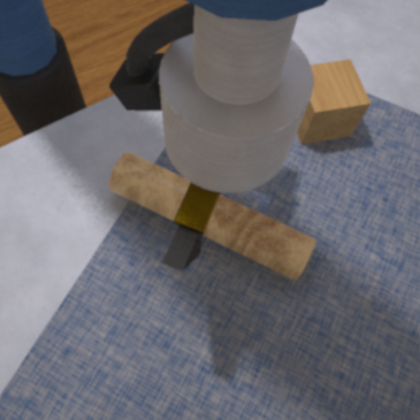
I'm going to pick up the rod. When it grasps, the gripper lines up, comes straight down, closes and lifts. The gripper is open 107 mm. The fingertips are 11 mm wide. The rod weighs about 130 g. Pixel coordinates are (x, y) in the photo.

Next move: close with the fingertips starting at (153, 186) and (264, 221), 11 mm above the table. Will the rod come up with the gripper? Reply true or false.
false
